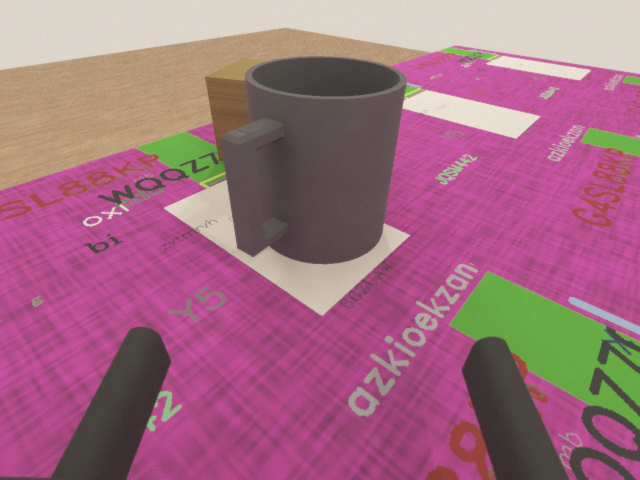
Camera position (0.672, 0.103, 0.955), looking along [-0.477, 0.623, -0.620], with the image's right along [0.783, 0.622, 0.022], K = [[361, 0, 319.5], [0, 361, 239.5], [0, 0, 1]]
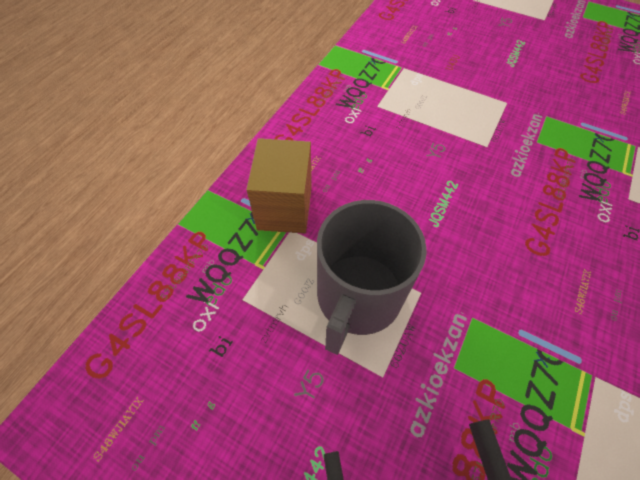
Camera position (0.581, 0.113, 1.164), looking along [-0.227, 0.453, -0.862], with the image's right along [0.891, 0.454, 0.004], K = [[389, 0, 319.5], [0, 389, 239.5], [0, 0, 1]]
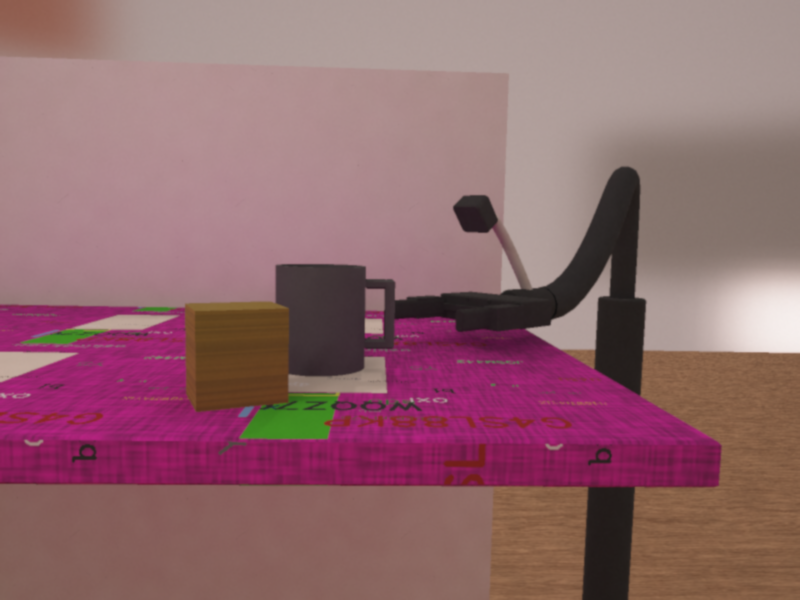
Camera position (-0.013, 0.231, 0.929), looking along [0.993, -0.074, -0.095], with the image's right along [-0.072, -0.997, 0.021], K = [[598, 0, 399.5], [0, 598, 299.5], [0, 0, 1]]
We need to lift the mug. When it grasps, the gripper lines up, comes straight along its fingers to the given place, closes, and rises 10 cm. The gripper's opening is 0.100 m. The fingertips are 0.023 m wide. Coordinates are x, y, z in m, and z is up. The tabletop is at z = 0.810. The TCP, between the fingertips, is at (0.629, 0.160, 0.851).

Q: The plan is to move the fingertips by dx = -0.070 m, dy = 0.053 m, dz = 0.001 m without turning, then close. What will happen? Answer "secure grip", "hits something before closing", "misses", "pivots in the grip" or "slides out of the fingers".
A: secure grip

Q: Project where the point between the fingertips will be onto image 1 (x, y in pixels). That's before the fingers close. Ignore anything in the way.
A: (276, 207)
